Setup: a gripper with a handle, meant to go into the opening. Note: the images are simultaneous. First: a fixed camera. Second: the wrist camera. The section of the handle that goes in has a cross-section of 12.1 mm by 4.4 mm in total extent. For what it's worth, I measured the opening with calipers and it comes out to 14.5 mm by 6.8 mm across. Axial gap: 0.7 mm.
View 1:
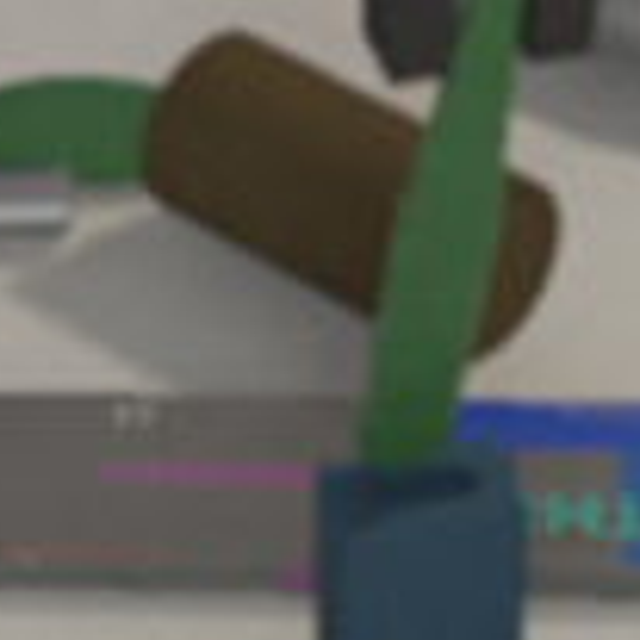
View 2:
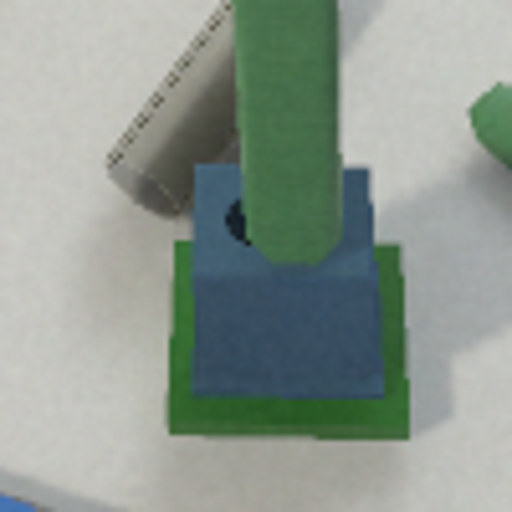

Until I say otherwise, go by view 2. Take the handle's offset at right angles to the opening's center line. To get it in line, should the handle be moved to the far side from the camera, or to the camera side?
To the far side from the camera, 5.0 mm.
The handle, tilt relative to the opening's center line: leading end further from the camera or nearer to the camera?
Nearer
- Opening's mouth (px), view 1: (421, 485)
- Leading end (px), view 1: (398, 459)
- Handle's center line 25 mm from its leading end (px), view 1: (423, 339)
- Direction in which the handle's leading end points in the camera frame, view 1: [-0.04, 0.49, 0.87]
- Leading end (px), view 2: (295, 255)
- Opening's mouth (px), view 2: (282, 219)
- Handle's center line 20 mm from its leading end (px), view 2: (290, 138)
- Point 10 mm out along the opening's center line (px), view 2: (281, 185)
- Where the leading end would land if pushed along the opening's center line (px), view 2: (295, 257)
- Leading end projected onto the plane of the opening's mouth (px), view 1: (398, 463)
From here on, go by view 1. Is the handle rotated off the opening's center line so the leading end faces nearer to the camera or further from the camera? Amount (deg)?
18.1° further
